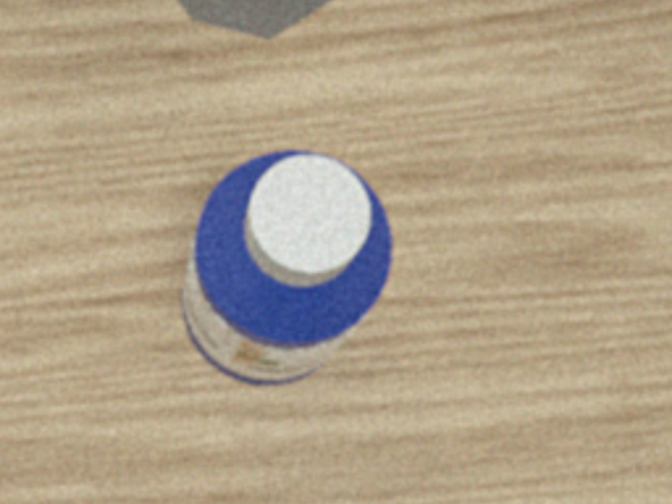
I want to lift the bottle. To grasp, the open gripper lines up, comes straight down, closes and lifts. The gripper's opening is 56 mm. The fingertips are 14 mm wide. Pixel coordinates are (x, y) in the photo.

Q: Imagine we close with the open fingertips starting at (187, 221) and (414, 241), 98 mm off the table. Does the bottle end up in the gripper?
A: Yes
